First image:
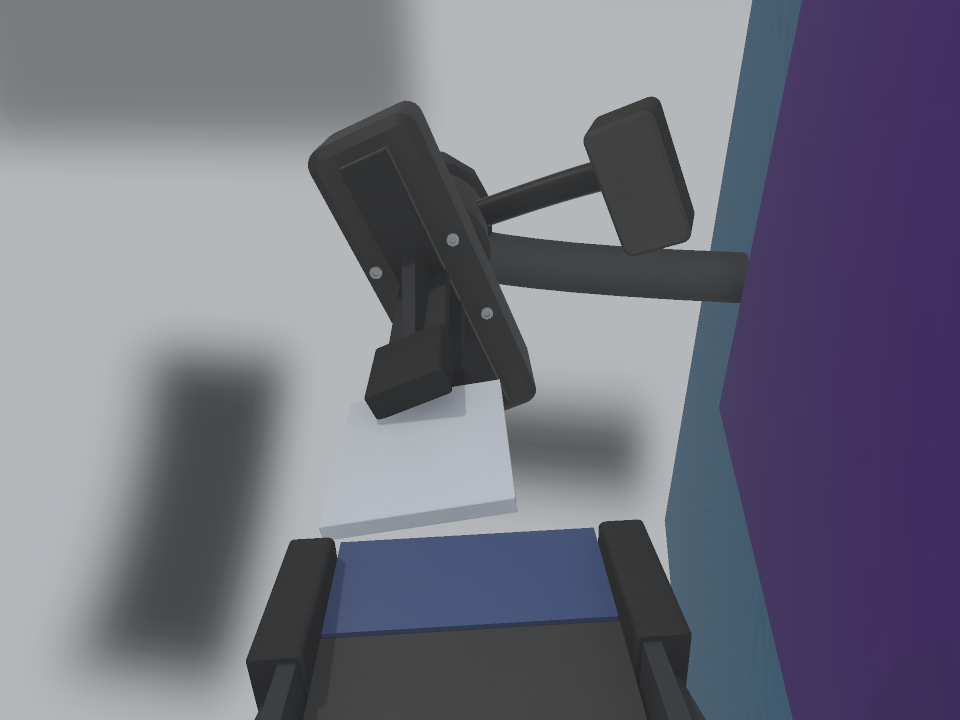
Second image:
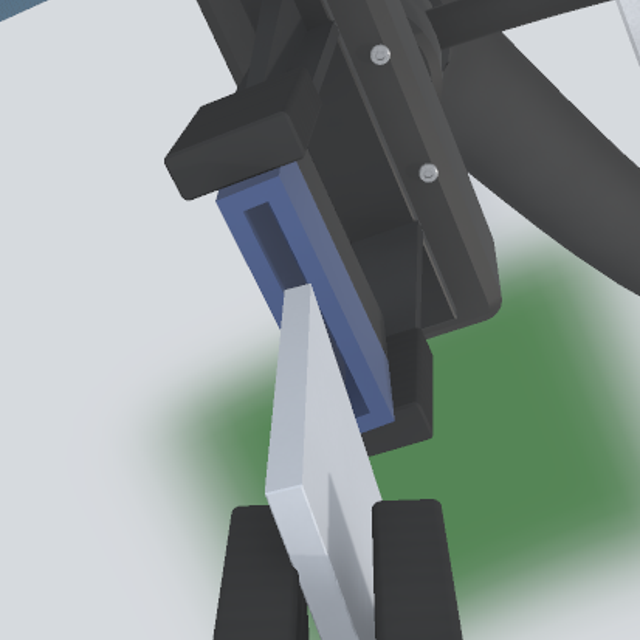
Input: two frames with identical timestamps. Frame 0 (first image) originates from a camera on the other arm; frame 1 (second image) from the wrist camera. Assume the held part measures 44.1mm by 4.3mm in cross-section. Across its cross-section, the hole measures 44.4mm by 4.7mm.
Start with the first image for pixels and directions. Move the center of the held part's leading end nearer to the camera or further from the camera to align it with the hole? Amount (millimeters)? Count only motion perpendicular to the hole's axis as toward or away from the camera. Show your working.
The first image: leading end at (418, 520), hole at (469, 555)
The second image: leading end at (336, 400), hole at (309, 316)
Let g be the gap along the axis, d the offset away from the first image's camera, and s the offset to the right in the first image
s ≈ -11.0 mm
In the first image it looks 7.9 mm out along the axis: 0.71 g - 0.7 d - 0.04 s = 7.9
In the second image it looks 13.8 mm out along the axis: 0.46 g + 0.45 d - 0.77 s = 13.8
Solving: g = 11.0 mm, d = 0.5 mm
Answer: Nearer, 0.5 mm

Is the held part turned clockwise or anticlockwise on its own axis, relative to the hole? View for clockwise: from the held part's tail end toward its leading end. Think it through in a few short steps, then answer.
Across its leading end, its midline runs from (320, 534) to (516, 505)
Matched to the hole, that would run from (318, 525) to (517, 514)
So it's rolled about 7° clockwise
Answer: Clockwise

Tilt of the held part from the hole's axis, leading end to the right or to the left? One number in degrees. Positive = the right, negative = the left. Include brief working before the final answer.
Leading end at (418, 520)
30 mm back along its center line: (423, 440)
If it were straight, that would be at (423, 440)
The difference has a component of 0.0 px to the right
At about 3.82 px/mm, that's 0.0 / 3.82 = 0.0 mm
Its tail end leans asin(0.0 / 30) = 0° that way
Answer: 0

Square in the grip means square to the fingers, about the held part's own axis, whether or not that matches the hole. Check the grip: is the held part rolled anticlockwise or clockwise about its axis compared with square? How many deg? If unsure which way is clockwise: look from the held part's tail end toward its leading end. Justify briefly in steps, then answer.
Across its leading end, its midline runs from (320, 534) to (516, 505)
Square in the fingers, that would run from (330, 551) to (510, 487)
So it's rolled about 14° anticlockwise
Answer: Anticlockwise, 14 deg

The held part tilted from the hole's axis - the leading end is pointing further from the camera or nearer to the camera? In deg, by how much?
0 deg

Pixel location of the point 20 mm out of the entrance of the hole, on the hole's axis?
(467, 492)

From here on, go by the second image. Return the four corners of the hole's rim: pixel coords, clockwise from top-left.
(242, 211), (268, 201), (370, 412), (346, 421)

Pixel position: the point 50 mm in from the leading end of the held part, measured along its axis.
(338, 625)

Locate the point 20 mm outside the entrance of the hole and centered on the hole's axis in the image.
(306, 376)

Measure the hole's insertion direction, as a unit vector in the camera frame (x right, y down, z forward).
[-0.02, -0.39, 0.92]

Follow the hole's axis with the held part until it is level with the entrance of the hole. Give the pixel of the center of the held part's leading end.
(335, 367)

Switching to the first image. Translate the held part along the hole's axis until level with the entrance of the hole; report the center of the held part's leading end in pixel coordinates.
(415, 557)

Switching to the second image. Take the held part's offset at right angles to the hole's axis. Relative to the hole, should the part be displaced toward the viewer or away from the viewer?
Toward the viewer

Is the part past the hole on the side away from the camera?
Yes

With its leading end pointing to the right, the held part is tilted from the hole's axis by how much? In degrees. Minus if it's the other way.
0
